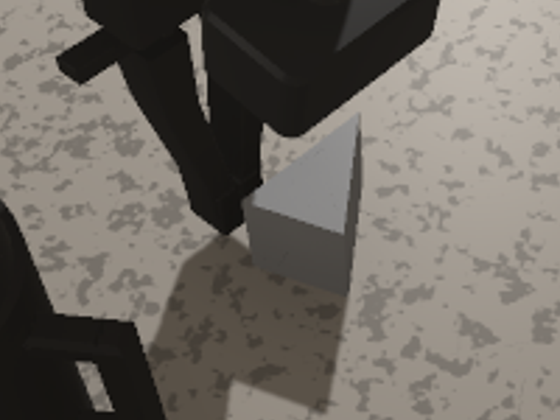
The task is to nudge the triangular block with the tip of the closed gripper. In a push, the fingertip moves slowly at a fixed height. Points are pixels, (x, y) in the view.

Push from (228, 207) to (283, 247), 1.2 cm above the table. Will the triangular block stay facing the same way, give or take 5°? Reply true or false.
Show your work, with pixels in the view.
In the view, it goes mostly right.
The center of mass is at (319, 214). Projected to the push's height, it's at (320, 224).
The push's line passes below the center of mass.
Pushing right, below the center of mass, turns it counterclockwise.
Answer: false
